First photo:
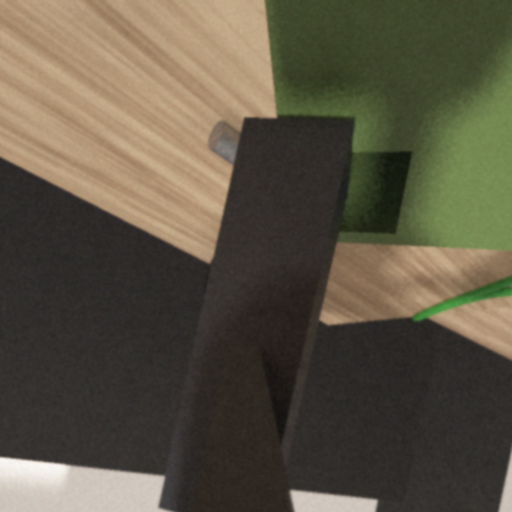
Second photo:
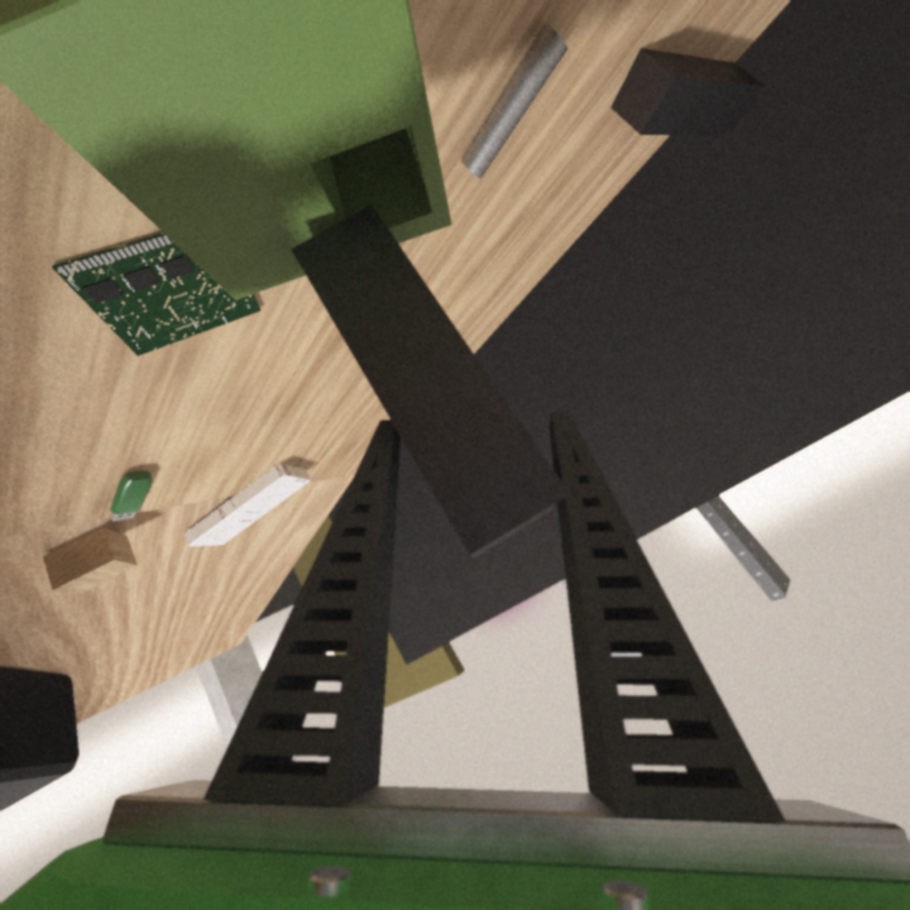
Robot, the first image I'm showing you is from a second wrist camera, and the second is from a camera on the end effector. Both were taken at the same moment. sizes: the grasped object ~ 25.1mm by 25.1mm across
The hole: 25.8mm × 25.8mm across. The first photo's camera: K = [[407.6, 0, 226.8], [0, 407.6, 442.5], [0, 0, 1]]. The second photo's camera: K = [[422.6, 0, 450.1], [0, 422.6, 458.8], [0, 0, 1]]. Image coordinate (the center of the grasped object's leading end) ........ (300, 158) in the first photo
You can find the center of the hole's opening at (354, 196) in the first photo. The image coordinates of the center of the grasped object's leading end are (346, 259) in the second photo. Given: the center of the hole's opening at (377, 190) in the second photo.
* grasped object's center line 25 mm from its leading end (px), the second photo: (385, 321)
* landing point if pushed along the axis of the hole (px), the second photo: (343, 245)
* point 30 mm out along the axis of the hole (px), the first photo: (333, 285)
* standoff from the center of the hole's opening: 5.0 mm
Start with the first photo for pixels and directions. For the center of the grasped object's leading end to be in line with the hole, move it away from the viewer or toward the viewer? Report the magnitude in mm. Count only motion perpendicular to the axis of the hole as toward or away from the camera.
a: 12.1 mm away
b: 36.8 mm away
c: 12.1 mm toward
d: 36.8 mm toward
a
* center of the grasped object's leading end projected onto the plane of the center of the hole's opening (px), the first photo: (304, 143)
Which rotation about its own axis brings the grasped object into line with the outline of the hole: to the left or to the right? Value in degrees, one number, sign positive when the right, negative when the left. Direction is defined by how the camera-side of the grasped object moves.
-3
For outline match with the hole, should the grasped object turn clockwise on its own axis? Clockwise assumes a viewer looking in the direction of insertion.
no
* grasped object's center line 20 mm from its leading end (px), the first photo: (283, 235)
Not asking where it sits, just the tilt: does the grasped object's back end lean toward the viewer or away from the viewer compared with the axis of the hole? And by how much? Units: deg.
15° away
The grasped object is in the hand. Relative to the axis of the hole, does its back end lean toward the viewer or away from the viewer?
away
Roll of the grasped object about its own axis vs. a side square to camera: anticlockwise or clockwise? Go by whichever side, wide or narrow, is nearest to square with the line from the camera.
anticlockwise
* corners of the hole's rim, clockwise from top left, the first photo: (307, 152), (412, 151), (395, 234), (310, 230)
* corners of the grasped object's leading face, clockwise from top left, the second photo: (290, 249), (371, 203), (392, 267), (325, 304)
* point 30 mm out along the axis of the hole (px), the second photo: (402, 282)
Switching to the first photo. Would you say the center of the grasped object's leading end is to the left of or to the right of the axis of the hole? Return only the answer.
left
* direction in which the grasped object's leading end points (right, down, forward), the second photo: [-0.51, -0.82, 0.26]
